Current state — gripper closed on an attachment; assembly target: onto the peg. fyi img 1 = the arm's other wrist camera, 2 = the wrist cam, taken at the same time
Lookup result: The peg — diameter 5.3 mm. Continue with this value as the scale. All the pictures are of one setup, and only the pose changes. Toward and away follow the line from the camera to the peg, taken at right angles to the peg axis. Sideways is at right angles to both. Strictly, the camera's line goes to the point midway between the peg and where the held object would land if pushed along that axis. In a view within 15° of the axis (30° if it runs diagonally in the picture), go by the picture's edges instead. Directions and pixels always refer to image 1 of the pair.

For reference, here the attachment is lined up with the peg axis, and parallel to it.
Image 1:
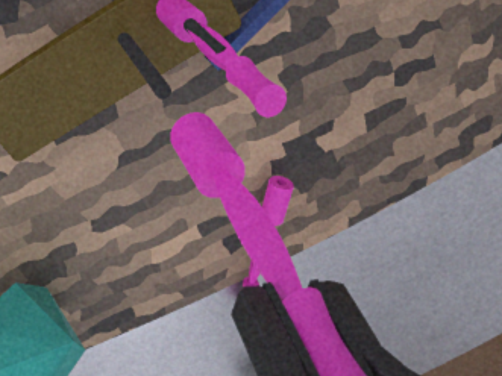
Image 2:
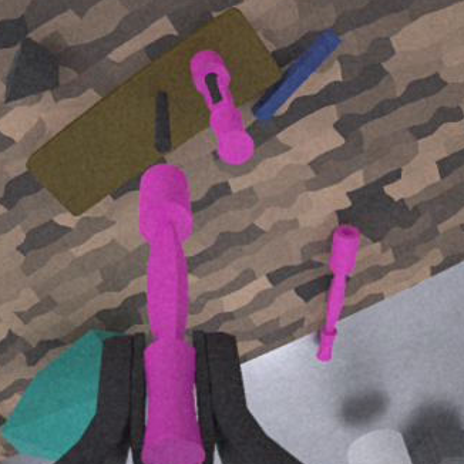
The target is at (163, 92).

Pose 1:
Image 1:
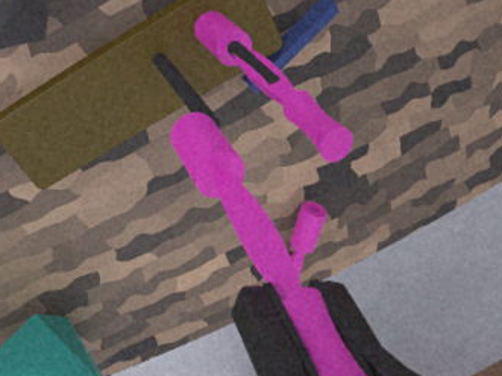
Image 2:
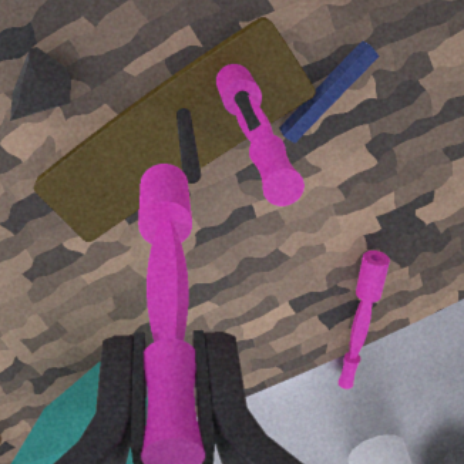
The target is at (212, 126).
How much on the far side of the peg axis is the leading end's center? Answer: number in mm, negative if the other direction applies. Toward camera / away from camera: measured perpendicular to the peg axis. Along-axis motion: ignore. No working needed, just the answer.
-6

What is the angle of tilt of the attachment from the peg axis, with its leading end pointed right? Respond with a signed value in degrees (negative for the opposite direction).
0

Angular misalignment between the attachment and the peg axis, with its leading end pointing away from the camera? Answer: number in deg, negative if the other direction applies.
0

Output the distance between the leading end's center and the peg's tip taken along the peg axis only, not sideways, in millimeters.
5 mm

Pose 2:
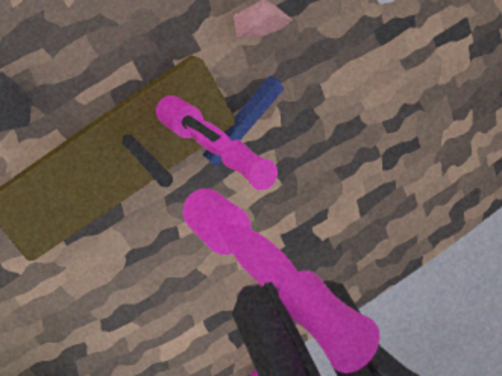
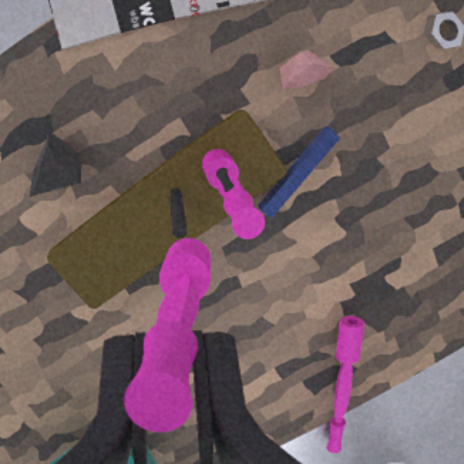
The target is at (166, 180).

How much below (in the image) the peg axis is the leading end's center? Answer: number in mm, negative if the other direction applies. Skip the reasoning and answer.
-2

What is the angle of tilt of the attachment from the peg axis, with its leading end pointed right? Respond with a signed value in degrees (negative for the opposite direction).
+6

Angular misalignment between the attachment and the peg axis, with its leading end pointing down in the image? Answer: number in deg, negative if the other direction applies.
+8

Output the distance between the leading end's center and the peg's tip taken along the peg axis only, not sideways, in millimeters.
30 mm

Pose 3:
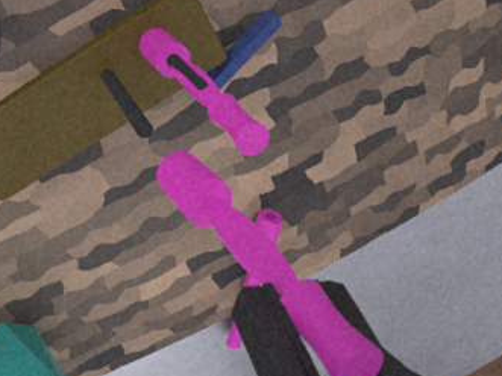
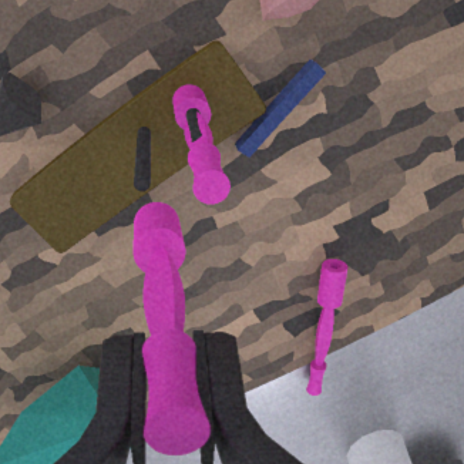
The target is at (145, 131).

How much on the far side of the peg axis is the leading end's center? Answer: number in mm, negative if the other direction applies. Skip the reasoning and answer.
+5

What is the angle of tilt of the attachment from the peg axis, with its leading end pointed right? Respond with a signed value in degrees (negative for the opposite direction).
-6

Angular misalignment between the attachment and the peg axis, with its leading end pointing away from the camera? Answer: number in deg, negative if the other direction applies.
+6

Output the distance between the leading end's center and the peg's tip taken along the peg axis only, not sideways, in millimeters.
20 mm

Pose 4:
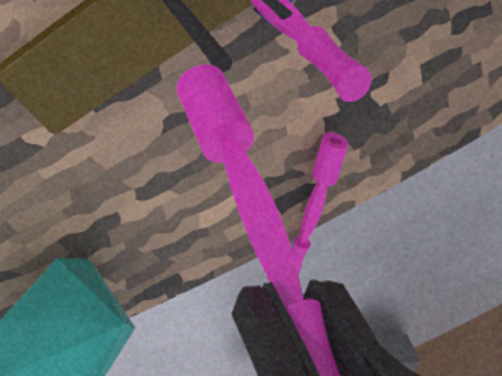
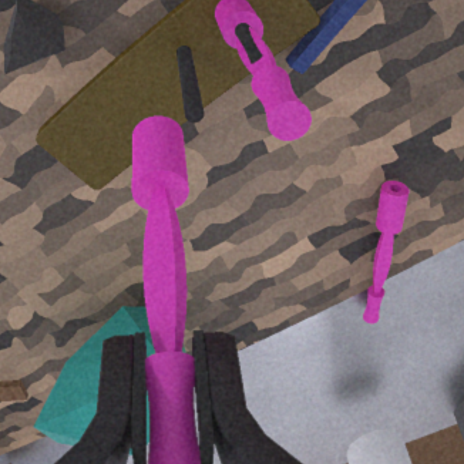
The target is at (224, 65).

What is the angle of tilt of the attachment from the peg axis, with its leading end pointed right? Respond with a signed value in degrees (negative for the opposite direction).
+5

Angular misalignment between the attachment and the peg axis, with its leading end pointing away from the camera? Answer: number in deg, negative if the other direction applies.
-7

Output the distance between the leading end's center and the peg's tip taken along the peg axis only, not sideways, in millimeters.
9 mm

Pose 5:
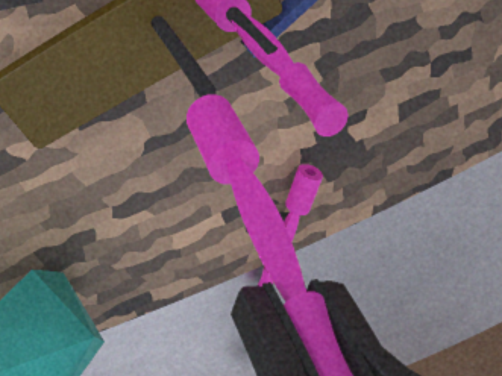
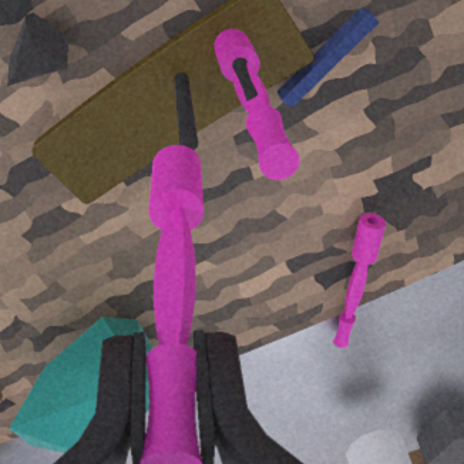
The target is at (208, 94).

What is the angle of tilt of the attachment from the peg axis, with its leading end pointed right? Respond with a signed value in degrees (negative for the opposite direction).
+2

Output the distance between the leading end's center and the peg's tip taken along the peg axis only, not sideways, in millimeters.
11 mm
